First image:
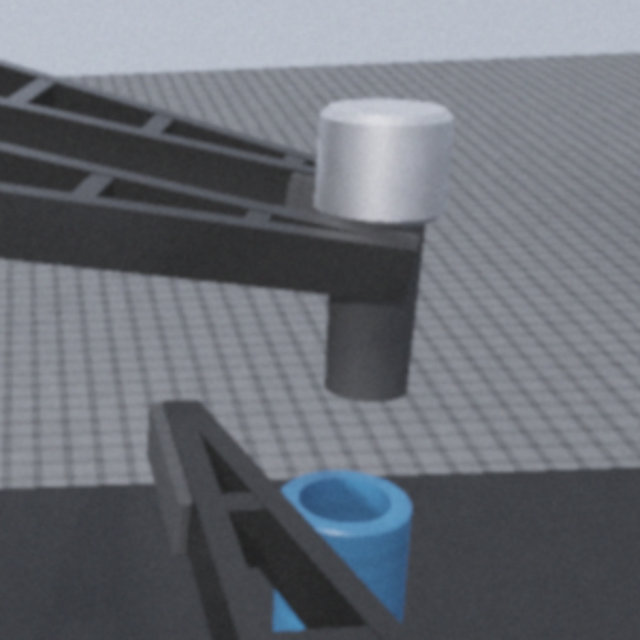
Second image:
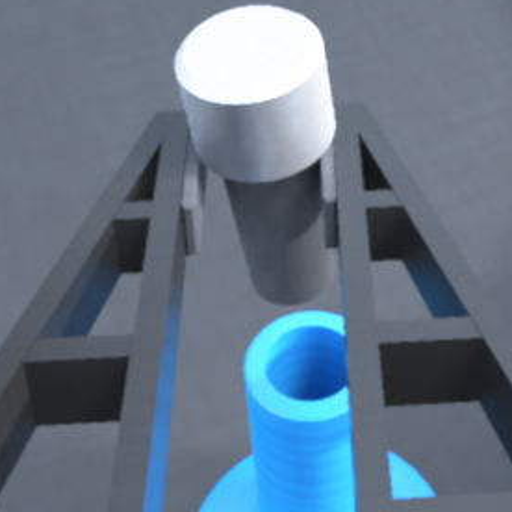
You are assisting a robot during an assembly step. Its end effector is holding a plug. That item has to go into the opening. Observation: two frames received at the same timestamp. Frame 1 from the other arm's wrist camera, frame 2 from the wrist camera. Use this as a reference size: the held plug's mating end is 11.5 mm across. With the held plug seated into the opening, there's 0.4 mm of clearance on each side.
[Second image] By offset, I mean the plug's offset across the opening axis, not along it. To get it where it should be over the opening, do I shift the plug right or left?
right

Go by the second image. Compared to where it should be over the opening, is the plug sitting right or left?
left

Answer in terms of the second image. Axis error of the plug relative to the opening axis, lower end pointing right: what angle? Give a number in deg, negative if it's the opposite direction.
5

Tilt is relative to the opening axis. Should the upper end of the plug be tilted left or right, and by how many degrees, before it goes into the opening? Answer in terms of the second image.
Right, 5 degrees

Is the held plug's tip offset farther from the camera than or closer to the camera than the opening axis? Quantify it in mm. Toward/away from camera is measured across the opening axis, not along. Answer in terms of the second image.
2 mm farther

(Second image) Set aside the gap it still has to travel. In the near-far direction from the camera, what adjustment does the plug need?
Move it nearer the camera.
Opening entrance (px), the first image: (344, 499)
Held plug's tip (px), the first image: (365, 388)
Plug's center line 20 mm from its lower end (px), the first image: (376, 241)
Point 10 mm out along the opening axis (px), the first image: (348, 434)
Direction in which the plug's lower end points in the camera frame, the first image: [0.01, 0.95, 0.31]
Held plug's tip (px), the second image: (293, 272)
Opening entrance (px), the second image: (310, 362)
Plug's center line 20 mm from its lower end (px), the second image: (270, 159)
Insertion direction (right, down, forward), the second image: [0.00, 0.78, 0.63]
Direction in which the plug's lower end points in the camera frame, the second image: [0.09, 0.77, 0.63]
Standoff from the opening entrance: 16 mm
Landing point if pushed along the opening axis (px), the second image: (297, 352)
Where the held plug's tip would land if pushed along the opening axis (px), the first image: (358, 495)
